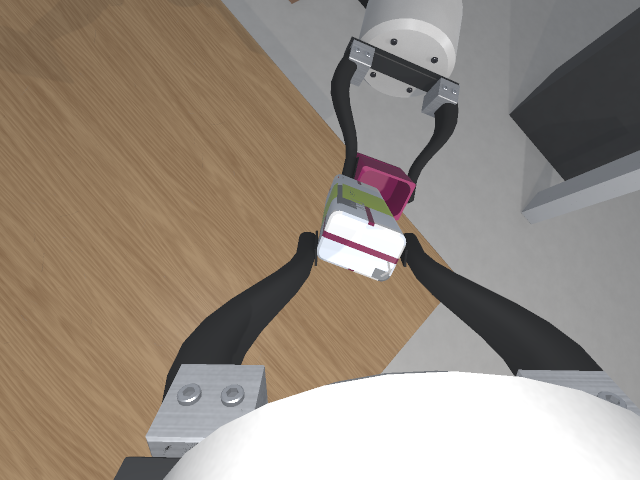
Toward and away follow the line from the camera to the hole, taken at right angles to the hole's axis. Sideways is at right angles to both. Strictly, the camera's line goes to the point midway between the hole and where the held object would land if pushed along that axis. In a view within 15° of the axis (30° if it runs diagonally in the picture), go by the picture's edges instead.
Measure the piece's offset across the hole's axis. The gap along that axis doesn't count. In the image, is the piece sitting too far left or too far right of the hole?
Left

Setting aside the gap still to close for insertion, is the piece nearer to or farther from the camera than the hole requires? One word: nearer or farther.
nearer

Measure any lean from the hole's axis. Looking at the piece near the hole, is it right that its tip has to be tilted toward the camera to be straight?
Yes

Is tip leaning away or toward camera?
away

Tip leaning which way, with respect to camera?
Away from the camera.

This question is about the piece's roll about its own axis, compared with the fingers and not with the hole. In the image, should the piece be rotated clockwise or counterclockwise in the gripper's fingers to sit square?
counterclockwise

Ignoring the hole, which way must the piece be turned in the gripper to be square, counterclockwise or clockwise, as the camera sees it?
It must be turned counterclockwise in the gripper.
